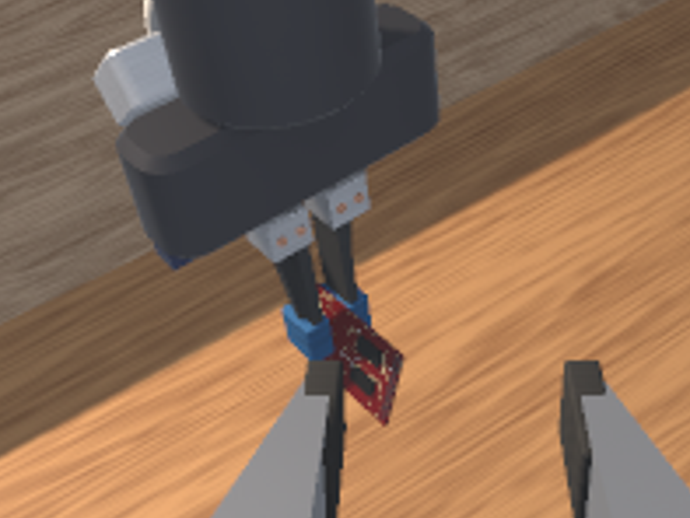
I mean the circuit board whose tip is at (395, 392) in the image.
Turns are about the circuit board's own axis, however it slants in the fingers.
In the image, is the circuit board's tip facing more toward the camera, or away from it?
toward
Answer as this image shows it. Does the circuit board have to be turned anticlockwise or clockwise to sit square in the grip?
anticlockwise
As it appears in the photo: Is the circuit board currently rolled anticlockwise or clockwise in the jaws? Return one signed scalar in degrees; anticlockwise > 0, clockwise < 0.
-22
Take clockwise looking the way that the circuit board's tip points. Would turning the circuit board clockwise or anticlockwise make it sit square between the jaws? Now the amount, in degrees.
clockwise, 22°
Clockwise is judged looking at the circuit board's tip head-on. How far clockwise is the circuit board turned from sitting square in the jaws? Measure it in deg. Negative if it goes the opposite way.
22
